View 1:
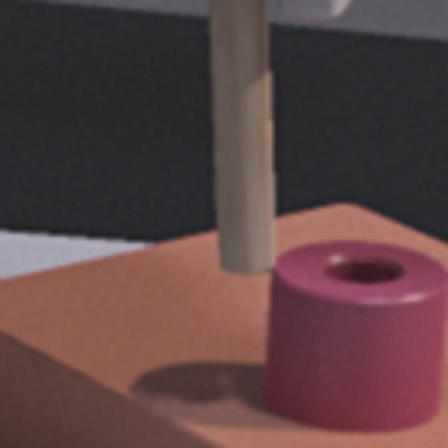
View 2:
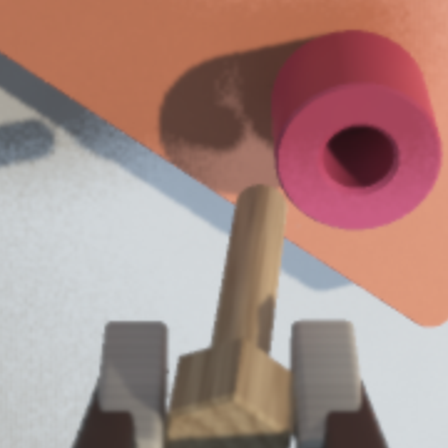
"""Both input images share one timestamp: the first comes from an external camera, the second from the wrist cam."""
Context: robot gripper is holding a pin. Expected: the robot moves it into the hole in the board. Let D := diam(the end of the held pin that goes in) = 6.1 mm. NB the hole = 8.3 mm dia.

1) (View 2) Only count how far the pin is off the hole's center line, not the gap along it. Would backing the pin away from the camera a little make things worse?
Yes
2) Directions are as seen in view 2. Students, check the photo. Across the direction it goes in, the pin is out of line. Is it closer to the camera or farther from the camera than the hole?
Farther
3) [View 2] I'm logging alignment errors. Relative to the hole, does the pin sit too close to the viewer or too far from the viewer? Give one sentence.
It sits too far from the viewer.
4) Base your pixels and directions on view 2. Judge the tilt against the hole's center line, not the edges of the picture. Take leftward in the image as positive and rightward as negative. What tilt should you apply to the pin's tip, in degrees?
5°
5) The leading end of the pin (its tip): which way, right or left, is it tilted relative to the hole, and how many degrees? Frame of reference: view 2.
Right, 5°
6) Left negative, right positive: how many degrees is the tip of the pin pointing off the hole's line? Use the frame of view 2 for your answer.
5°
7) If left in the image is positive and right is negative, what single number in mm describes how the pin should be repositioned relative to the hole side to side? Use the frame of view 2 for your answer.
-11.7 mm
